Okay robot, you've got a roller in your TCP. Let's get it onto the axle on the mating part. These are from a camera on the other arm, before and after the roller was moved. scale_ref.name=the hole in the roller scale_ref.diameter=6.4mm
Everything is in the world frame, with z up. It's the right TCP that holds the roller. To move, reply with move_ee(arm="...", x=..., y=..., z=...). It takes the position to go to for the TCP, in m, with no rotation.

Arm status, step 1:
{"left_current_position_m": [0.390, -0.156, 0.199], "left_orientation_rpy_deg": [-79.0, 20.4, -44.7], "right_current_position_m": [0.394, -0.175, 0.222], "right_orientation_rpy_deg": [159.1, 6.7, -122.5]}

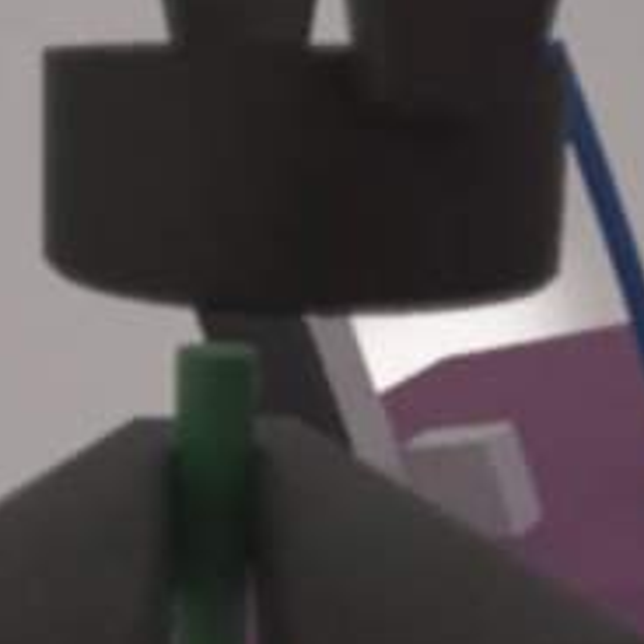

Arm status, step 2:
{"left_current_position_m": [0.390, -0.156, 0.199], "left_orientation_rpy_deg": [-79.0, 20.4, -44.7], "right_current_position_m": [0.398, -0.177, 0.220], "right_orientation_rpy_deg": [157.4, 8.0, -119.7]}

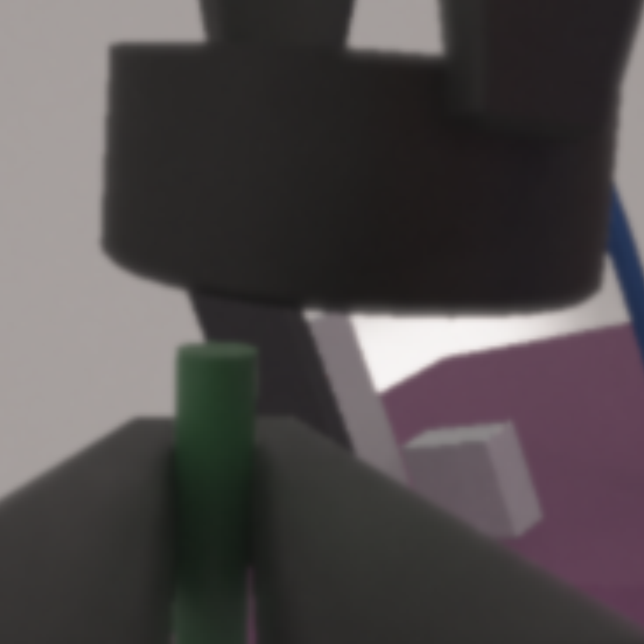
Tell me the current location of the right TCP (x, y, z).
[0.398, -0.177, 0.220]

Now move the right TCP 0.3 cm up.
move_ee(arm="right", x=0.398, y=-0.177, z=0.223)

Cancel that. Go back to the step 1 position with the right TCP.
move_ee(arm="right", x=0.394, y=-0.175, z=0.222)

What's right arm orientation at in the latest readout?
[157.4, 8.0, -119.7]
